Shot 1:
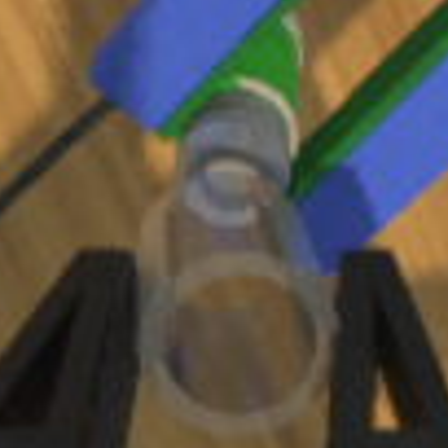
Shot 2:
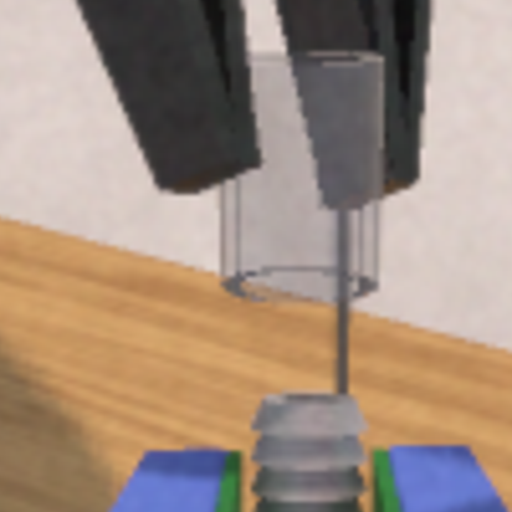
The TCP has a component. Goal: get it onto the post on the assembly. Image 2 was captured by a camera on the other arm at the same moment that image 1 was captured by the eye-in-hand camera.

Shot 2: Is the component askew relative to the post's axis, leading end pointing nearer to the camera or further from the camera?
further
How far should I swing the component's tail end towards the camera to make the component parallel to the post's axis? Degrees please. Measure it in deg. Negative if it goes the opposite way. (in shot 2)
-10
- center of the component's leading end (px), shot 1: [222, 251]
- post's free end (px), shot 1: [230, 185]
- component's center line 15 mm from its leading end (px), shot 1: [232, 302]
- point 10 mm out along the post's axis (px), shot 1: [226, 223]
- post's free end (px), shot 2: [308, 398]
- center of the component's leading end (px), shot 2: [299, 285]
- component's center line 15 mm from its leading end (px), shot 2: [300, 154]
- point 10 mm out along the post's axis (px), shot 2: [309, 310]
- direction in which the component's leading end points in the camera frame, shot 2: [0.00, 0.97, 0.25]
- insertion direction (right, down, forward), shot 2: [0.00, 1.00, 0.08]
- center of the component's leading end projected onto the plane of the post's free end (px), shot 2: [299, 396]
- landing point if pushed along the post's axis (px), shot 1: [228, 200]
